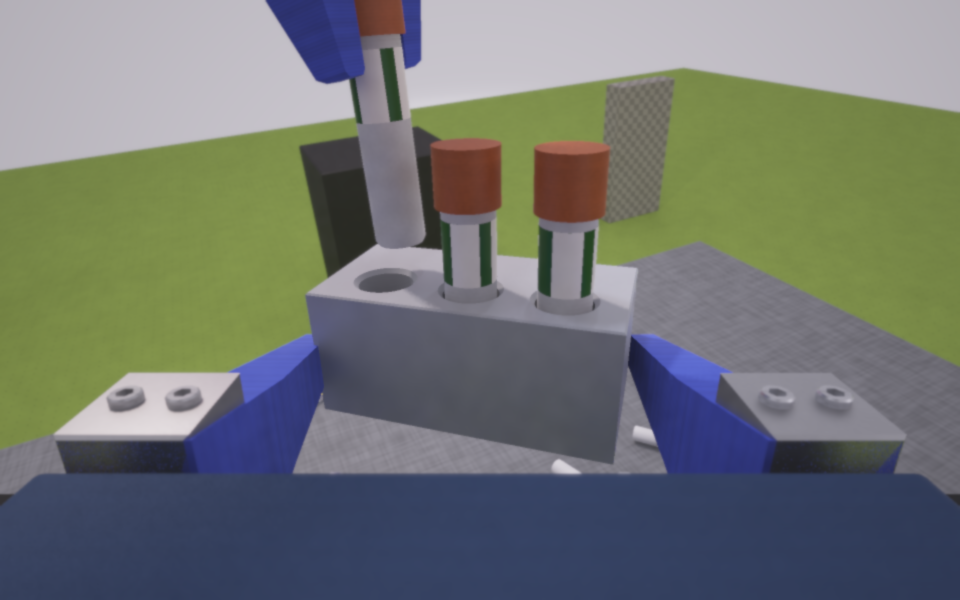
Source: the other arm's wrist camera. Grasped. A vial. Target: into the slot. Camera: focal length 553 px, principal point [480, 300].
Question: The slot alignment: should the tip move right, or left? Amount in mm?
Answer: 4 mm left
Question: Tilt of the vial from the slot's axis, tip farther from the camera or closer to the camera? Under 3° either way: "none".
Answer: none
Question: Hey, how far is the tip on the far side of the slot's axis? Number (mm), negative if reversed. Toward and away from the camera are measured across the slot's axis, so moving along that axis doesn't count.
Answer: 5
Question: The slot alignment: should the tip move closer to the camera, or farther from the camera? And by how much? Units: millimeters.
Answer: 5 mm closer
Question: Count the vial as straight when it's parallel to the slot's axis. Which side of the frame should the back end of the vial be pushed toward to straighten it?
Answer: Right
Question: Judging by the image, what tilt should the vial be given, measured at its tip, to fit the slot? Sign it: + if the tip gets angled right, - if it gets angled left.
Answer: -3°
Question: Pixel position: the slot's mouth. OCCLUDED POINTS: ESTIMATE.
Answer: [385, 279]
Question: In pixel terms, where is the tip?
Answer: [401, 241]
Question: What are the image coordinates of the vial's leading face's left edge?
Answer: [379, 244]
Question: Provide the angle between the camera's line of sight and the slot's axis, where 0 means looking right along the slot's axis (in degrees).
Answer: 67
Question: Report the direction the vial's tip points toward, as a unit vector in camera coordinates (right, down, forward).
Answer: [0.08, 0.90, 0.42]
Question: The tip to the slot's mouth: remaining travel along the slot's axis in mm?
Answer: 7 mm
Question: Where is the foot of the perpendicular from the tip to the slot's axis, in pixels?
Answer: [382, 249]
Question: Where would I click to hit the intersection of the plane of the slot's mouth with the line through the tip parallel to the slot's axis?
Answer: [404, 270]
